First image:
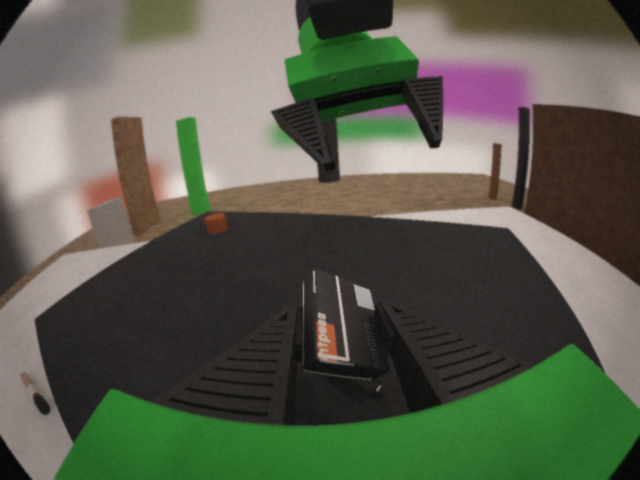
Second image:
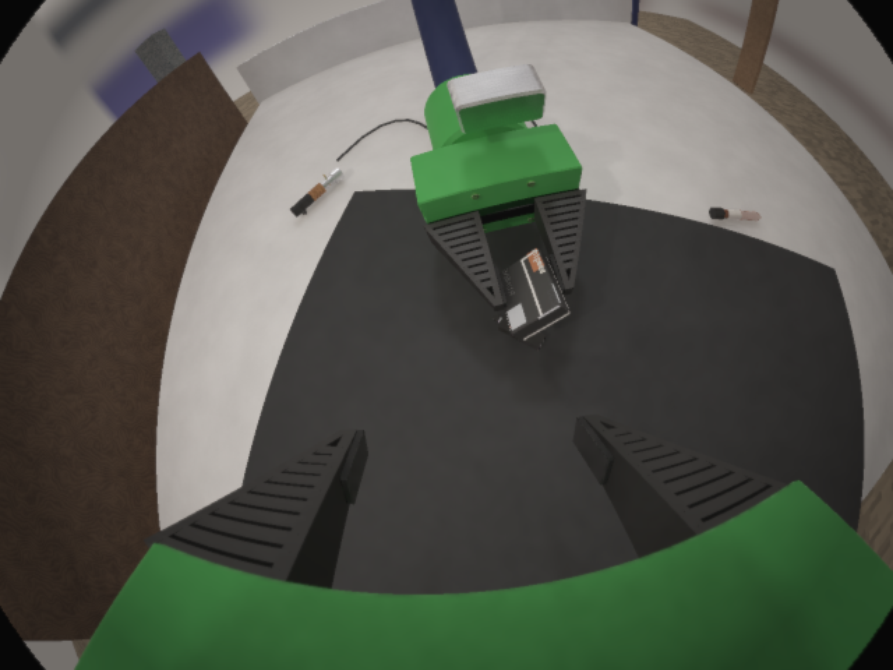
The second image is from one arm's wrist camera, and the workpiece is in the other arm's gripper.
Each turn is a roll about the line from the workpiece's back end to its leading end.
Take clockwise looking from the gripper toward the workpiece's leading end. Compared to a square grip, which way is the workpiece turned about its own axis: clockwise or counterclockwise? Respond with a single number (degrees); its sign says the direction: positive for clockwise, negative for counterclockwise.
30

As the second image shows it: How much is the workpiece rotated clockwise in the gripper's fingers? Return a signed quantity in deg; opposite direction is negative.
-30

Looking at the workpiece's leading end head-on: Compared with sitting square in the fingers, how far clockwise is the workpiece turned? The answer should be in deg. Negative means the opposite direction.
-30
